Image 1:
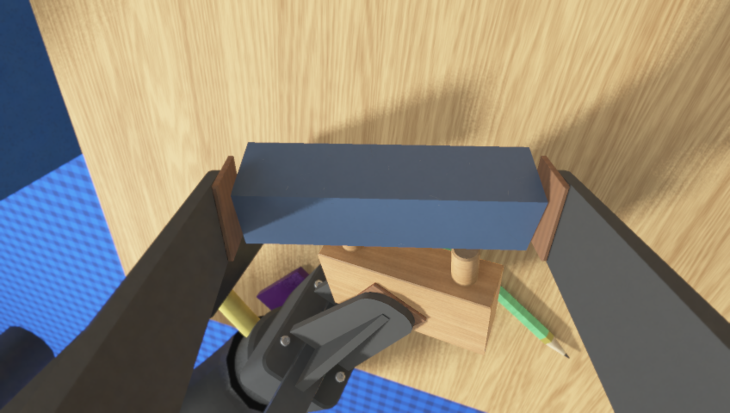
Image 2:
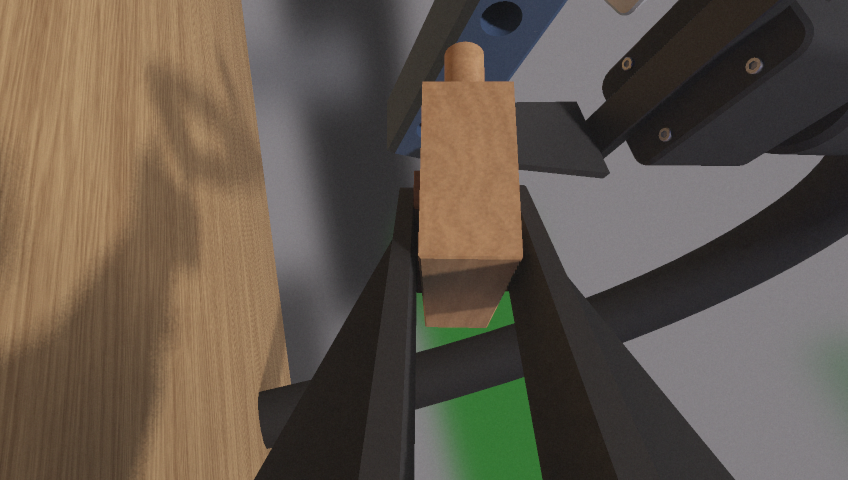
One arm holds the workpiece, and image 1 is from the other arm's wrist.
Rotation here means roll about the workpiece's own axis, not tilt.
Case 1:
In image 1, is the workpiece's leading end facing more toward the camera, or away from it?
toward
